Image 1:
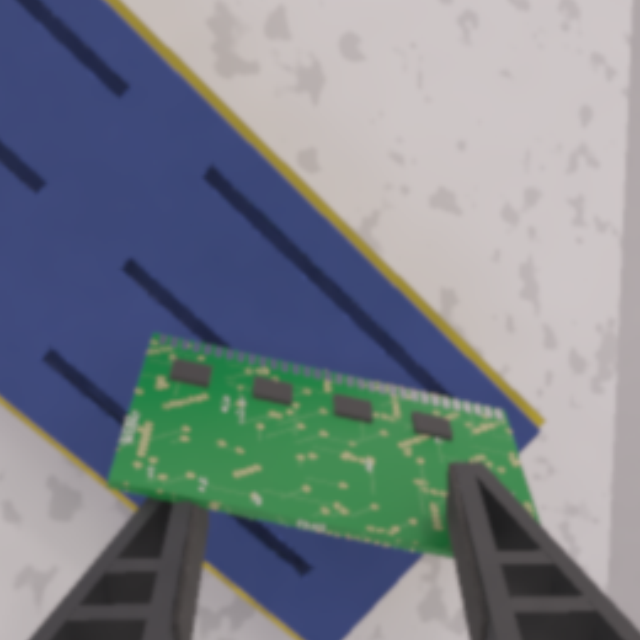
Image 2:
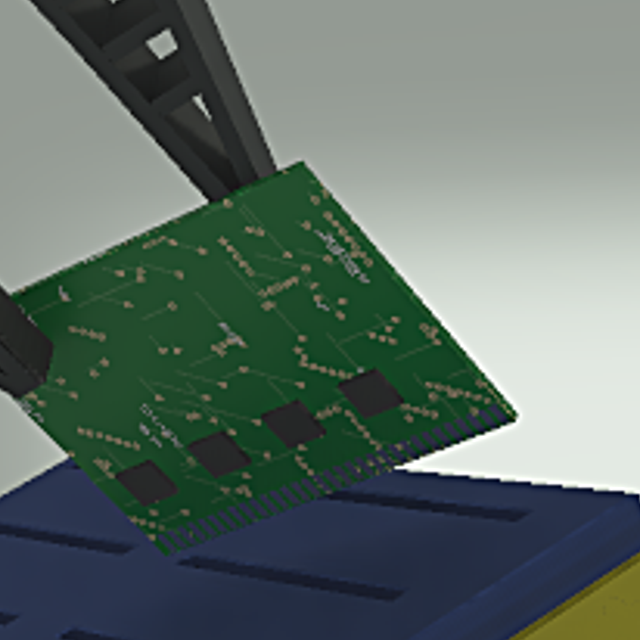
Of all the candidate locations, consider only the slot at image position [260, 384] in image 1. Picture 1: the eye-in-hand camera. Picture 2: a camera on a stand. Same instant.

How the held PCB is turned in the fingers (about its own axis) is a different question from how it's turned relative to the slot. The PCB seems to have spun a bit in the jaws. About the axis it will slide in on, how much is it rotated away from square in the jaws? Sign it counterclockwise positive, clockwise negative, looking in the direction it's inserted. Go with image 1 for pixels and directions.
-16°
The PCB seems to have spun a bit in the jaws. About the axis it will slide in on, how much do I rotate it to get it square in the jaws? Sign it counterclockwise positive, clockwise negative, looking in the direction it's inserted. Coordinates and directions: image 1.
16°
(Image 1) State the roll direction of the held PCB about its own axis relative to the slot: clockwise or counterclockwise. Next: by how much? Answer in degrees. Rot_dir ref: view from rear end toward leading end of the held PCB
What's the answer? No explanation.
31° counterclockwise
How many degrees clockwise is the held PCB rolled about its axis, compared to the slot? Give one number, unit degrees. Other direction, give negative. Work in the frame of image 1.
-31
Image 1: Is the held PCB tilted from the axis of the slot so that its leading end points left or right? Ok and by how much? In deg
10° right
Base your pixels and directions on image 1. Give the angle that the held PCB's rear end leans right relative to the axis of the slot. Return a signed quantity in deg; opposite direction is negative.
-10
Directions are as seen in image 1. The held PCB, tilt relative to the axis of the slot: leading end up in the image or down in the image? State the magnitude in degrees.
16° up
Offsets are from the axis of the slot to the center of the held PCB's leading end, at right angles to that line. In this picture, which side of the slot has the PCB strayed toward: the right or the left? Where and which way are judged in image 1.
It has strayed toward the right.
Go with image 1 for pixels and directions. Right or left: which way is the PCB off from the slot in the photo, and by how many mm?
Right, 11.5 mm
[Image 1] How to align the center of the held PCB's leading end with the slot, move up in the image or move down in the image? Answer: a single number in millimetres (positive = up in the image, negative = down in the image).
-3.0
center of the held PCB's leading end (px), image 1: (330, 375)
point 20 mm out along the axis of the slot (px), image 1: (277, 407)
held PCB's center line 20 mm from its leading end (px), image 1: (332, 431)
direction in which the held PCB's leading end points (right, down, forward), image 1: [0.02, -0.53, 0.85]
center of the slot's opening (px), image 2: (285, 575)
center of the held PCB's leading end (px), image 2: (336, 488)
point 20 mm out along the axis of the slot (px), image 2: (226, 452)
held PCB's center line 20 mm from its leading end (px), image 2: (248, 391)
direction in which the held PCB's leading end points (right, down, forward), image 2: [0.54, 0.66, 0.52]
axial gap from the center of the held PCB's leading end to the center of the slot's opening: 9.0 mm
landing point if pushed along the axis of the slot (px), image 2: (362, 543)
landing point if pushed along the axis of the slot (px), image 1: (321, 366)
